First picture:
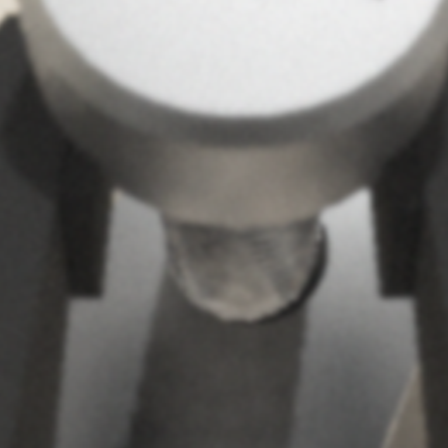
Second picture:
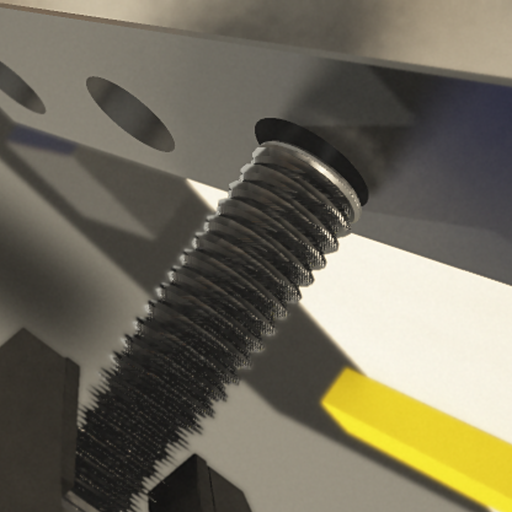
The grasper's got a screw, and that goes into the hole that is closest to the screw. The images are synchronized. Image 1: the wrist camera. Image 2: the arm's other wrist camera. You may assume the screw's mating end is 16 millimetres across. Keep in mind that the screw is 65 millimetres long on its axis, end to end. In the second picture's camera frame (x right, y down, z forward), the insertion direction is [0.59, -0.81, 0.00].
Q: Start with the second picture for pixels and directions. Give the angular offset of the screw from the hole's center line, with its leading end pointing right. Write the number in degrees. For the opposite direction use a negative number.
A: 0
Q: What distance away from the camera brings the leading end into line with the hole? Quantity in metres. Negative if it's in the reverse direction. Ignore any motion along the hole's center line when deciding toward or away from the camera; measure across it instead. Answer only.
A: 0.000
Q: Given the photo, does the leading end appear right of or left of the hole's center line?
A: right
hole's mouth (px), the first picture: [250, 248]
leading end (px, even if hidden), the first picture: [240, 249]
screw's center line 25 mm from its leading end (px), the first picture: [240, 160]
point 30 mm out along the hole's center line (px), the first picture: [252, 138]
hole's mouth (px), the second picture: [310, 164]
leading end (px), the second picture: [311, 179]
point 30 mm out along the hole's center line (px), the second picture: [169, 358]
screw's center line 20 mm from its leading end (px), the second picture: [217, 309]
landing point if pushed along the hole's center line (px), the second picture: [318, 169]
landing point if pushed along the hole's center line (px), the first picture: [240, 254]
